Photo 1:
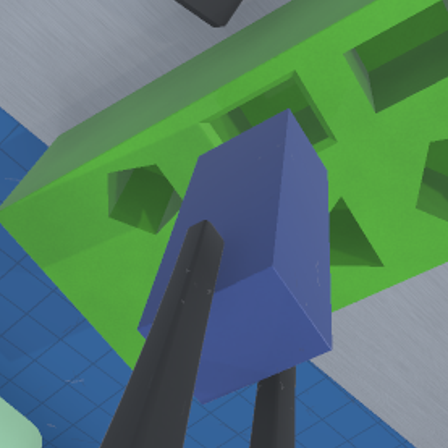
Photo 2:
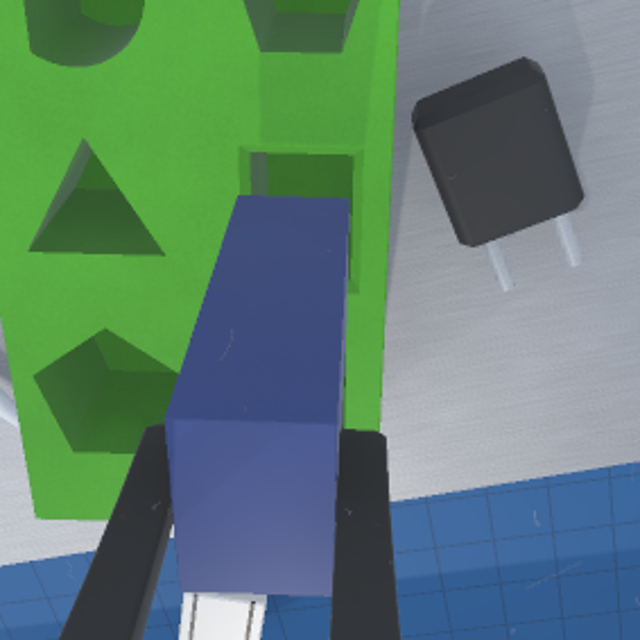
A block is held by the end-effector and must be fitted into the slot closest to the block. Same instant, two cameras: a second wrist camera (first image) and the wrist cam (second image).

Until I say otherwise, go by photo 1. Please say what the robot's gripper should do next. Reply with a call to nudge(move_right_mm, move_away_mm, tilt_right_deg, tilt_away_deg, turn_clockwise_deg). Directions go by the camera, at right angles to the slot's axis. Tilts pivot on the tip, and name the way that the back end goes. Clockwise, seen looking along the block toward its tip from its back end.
nudge(0.0, -0.1, 0, 0, 0)
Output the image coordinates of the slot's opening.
(268, 132)
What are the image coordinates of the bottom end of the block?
(263, 163)
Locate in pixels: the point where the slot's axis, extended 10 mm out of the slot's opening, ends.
(266, 146)
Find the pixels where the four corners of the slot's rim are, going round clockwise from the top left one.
(208, 125), (292, 79), (328, 139), (246, 181)
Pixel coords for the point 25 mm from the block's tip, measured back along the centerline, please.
(255, 210)
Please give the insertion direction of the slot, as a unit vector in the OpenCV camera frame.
[0.02, -0.49, 0.87]
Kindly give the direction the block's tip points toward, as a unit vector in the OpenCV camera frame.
[0.02, -0.49, 0.87]
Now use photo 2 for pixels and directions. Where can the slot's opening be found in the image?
(301, 222)
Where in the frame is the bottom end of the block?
(294, 265)
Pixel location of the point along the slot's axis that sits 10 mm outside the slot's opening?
(297, 242)
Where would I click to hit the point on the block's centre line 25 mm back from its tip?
(283, 331)
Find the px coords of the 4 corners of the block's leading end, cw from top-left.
(237, 194), (349, 197), (346, 330), (242, 327)
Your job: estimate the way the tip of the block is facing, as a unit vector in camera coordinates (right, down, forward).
[0.02, -0.49, 0.87]
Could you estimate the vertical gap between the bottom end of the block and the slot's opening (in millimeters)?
20 mm
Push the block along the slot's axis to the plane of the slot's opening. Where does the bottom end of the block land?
(300, 222)
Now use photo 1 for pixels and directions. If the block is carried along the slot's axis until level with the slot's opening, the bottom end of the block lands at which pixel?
(268, 132)
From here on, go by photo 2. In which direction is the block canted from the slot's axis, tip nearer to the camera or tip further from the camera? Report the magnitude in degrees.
0 degrees
